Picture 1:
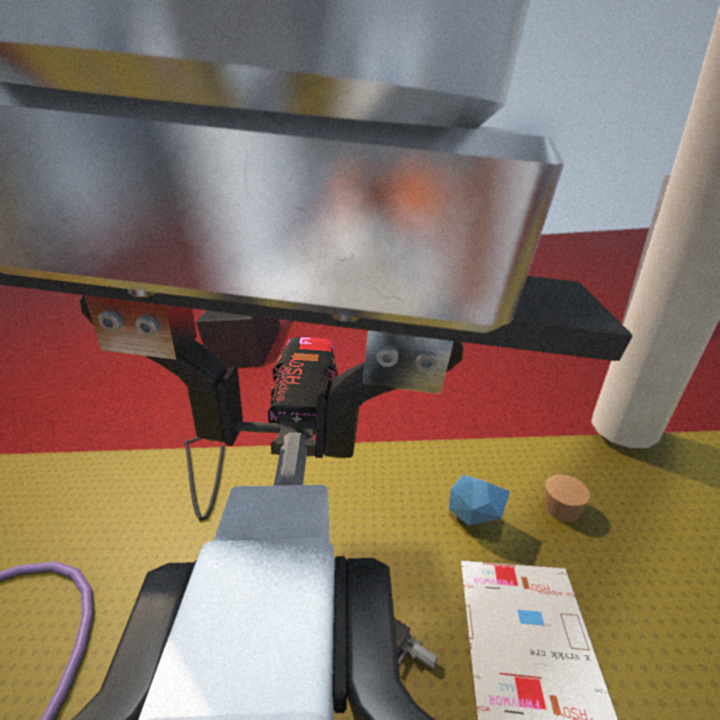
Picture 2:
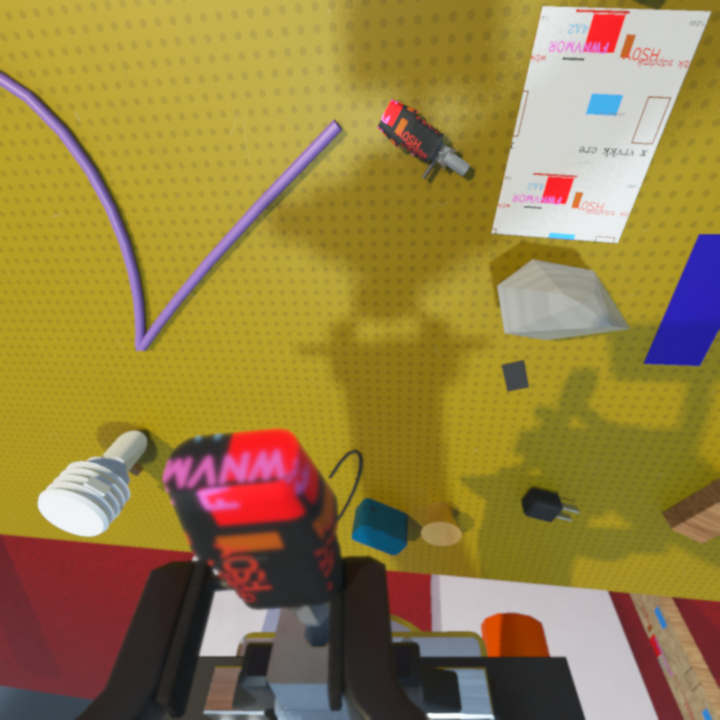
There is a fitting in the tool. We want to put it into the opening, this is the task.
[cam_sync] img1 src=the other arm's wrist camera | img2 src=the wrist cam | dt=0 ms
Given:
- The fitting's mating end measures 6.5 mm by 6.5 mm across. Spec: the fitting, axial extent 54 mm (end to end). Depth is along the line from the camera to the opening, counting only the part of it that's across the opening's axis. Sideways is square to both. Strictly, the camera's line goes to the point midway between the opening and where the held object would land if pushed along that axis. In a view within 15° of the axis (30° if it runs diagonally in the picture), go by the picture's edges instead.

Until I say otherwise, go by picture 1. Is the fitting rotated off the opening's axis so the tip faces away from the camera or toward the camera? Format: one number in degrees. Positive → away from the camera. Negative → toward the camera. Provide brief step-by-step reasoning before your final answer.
Tip at (287, 490)
50 mm back along its center line: (309, 355)
If it were straight, that would be at (306, 380)
The difference has a component of 26.7 px toward the camera
At about 2.59 px/mm, that's 26.7 / 2.59 = 10.3 mm
Its back end leans asin(10.3 / 50) = 12° that way, so its tip points away from the camera
Answer: 12
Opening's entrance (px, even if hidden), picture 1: (282, 519)
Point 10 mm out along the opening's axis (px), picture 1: (288, 484)
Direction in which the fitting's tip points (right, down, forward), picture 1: [0.00, 0.63, -0.77]
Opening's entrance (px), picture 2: (320, 628)
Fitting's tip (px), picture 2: (313, 608)
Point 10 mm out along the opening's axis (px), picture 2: (312, 603)
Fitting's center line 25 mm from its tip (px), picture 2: (287, 560)
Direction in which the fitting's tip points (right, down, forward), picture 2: [0.09, 0.74, 0.67]
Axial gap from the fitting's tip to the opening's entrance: 8.2 mm
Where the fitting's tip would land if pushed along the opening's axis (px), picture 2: (320, 628)
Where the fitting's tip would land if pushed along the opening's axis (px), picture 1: (282, 519)
